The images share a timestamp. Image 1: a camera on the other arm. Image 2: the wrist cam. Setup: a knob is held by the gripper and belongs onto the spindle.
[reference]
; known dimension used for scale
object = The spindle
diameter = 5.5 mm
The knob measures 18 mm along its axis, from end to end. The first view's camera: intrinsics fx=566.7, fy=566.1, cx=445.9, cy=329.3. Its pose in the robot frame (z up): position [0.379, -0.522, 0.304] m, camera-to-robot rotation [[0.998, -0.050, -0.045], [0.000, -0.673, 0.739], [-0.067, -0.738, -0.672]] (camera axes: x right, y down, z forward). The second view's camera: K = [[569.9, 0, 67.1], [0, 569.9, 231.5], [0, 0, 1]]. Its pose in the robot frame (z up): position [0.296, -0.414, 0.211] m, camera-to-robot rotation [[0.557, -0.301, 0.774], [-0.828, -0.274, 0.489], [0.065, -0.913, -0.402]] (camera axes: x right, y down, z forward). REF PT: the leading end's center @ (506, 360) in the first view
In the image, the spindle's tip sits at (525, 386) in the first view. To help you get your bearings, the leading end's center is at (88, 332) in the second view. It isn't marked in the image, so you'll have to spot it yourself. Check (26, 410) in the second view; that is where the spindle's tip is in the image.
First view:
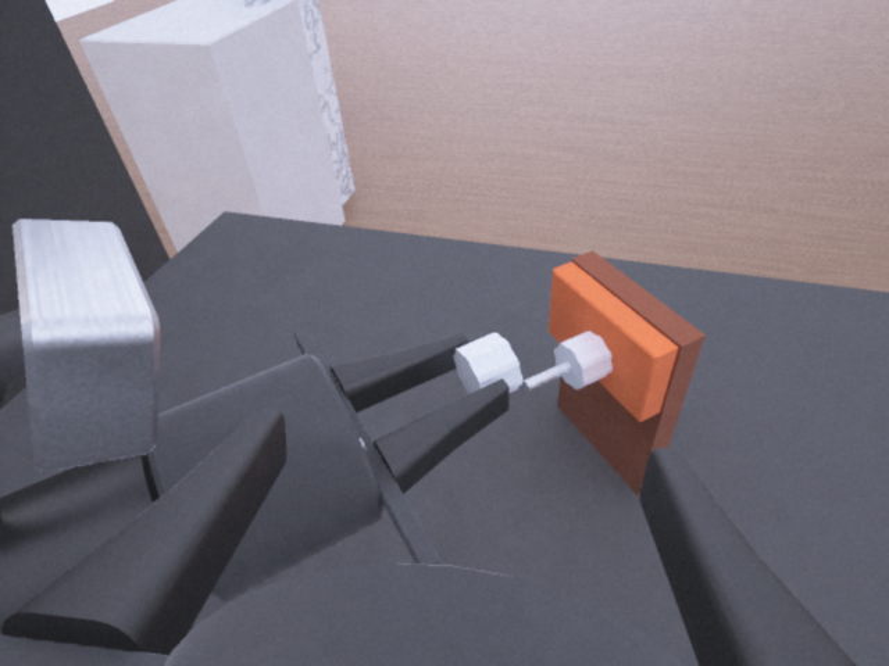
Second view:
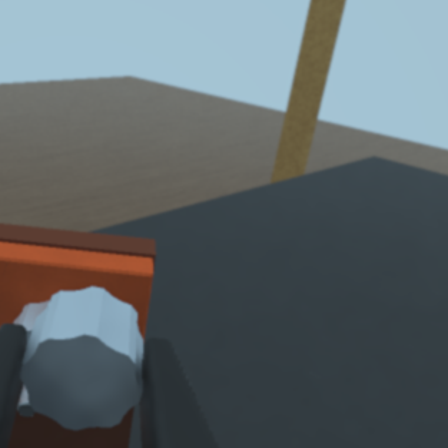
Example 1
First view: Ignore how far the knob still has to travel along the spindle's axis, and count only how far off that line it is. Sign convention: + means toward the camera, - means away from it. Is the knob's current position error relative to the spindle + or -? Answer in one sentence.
The error is +.
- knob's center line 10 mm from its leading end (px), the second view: (84, 359)
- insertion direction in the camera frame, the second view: [0.11, -0.39, 0.91]
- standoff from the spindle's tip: 21.5 mm
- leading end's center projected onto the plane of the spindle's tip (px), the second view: (94, 286)
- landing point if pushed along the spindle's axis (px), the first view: (550, 341)

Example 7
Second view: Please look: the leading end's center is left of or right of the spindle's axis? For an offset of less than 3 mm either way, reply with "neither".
right

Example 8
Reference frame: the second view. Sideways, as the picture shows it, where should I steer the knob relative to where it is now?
Further left
